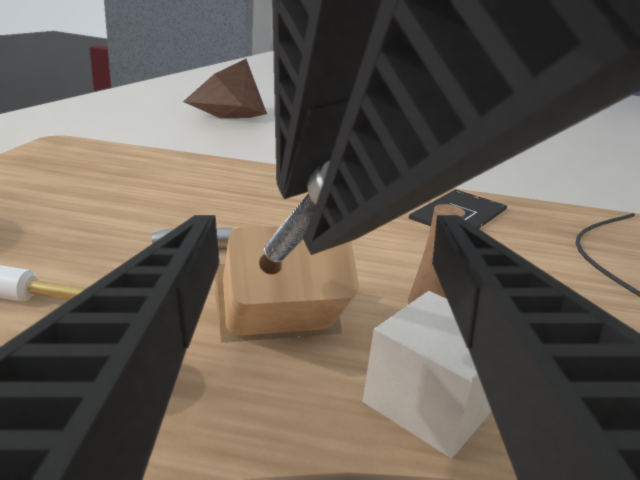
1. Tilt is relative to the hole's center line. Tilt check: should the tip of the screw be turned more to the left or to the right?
right
